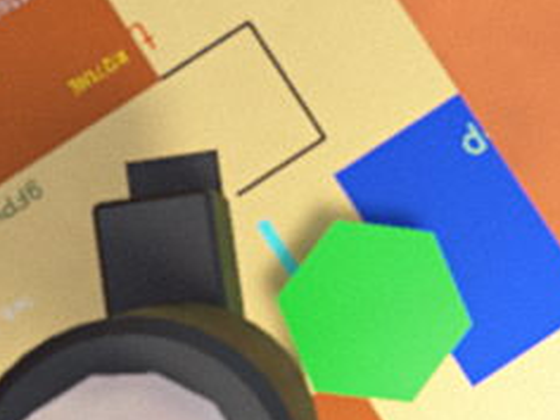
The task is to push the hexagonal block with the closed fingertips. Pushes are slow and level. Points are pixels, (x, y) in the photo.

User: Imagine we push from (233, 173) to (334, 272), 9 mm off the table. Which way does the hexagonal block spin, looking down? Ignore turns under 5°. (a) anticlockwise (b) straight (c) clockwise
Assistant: b
